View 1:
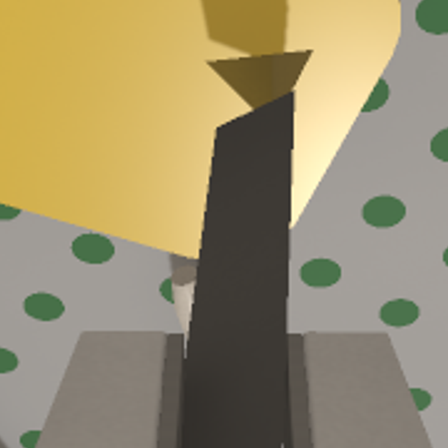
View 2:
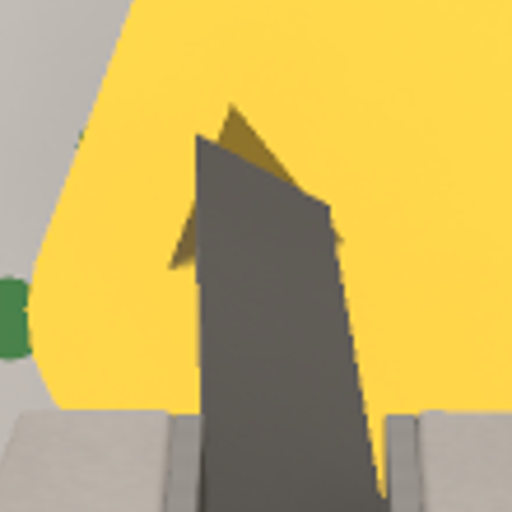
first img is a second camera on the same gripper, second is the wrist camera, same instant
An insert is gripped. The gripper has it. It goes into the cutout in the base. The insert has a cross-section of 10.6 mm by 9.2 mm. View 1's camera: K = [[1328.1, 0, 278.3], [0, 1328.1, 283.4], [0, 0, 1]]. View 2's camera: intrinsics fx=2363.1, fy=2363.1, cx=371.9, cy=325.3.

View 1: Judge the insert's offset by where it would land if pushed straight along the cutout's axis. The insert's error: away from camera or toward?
Away from the camera.

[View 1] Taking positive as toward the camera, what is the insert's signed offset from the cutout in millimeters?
-1.4 mm

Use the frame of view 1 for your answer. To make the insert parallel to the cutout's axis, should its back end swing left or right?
Right

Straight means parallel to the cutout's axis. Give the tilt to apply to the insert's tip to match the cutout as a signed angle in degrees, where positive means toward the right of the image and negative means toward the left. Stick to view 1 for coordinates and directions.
-2°

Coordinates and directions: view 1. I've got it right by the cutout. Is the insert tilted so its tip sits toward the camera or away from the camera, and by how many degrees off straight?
Tip away from the camera, 11°

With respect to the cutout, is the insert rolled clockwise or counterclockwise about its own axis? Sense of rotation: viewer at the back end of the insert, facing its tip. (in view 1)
Counterclockwise
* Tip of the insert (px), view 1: (267, 128)
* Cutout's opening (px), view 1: (263, 80)
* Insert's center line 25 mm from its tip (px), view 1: (260, 242)
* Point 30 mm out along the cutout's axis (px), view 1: (262, 251)
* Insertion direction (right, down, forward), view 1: [0.00, -0.71, 0.70]
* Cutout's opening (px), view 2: (248, 205)
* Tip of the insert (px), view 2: (240, 204)
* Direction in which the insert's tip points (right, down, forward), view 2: [-0.08, -0.39, 0.92]
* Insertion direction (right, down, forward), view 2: [-0.05, -0.21, 0.98]
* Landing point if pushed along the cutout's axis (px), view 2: (241, 187)
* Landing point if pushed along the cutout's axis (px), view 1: (267, 89)
